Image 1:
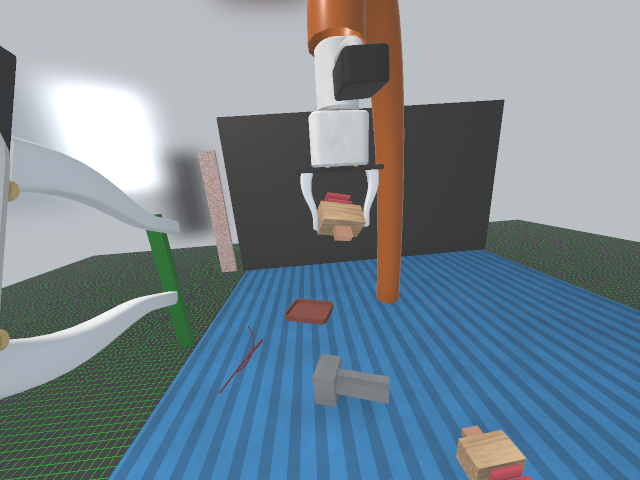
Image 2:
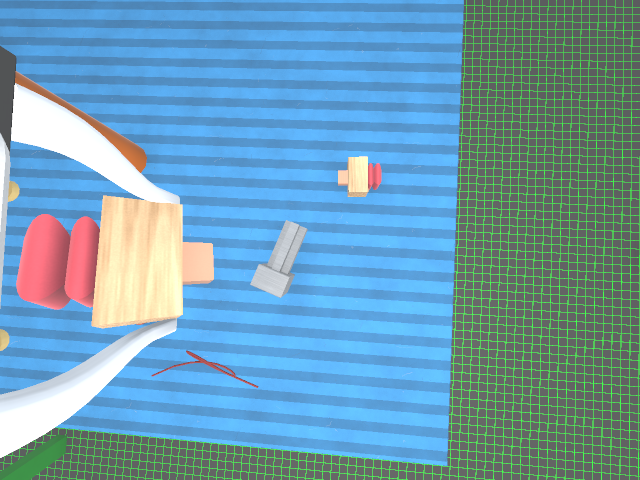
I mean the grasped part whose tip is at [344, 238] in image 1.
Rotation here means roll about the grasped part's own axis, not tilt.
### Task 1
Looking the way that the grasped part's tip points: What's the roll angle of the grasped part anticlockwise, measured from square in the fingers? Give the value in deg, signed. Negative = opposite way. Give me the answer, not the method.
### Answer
14
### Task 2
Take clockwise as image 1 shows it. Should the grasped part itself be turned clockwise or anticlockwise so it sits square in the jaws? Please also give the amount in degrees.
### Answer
14° anticlockwise
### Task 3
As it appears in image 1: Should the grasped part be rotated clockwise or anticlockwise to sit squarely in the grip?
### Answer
anticlockwise
